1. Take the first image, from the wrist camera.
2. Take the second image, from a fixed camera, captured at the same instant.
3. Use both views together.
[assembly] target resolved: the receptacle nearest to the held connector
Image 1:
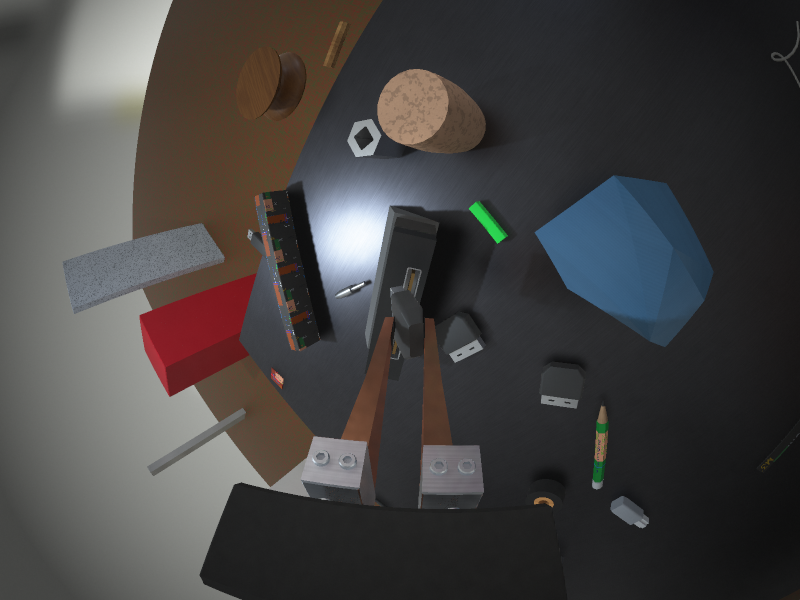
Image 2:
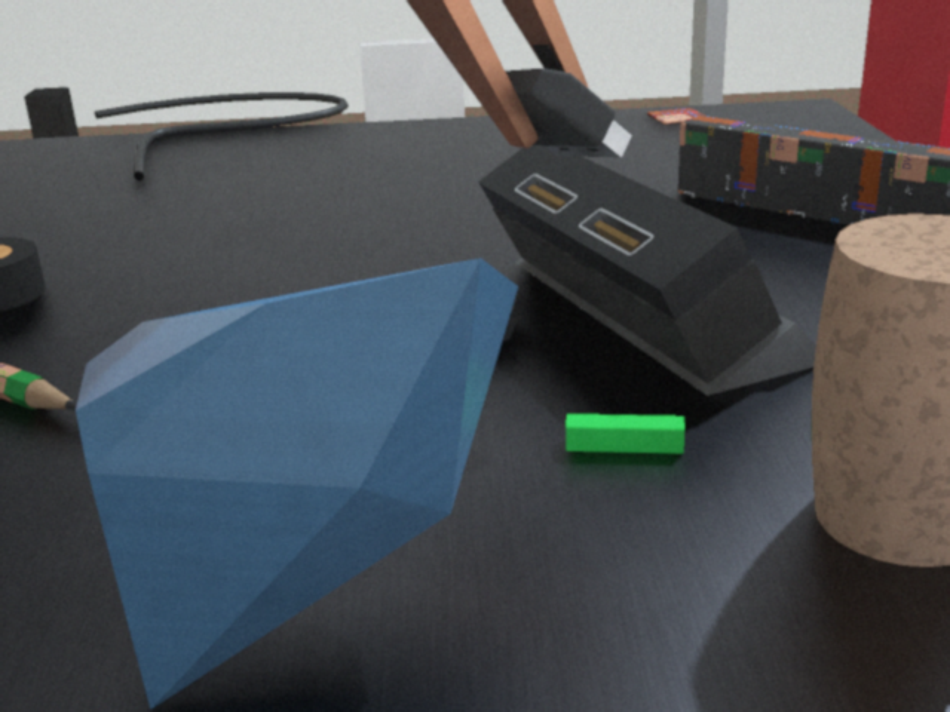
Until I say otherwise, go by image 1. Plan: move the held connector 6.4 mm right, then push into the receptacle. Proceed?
No. Tilt the held connector's back end 21° left, pivoting on its leading end. Turn it 15° clockwise, as seen from its back end. Then make that move, and guide it straight in.
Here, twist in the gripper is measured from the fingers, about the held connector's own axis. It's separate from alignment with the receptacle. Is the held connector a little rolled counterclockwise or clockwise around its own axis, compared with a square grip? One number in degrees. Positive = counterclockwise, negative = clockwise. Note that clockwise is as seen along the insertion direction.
3
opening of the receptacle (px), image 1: (409, 289)
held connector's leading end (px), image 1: (397, 307)
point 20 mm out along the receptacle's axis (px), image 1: (408, 303)
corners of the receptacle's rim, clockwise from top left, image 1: (408, 268), (420, 270), (410, 309), (399, 306)
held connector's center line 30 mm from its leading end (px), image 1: (413, 336)
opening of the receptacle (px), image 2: (614, 231)
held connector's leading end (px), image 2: (593, 146)
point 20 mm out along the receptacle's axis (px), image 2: (587, 180)
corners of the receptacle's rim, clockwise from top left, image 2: (580, 225), (600, 210), (651, 237), (630, 253)
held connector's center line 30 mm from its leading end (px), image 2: (523, 90)
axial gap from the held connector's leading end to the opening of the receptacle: 27.8 mm
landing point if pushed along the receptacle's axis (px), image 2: (630, 218)
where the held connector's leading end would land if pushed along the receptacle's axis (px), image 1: (400, 287)
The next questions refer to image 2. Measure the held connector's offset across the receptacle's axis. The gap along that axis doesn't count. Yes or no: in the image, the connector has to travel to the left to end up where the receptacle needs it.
Yes
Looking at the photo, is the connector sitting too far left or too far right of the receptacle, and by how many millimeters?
Too far right, 5.9 mm
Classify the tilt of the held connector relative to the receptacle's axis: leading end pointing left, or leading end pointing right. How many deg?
right, 19°
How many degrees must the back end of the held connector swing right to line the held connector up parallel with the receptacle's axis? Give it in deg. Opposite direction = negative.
19
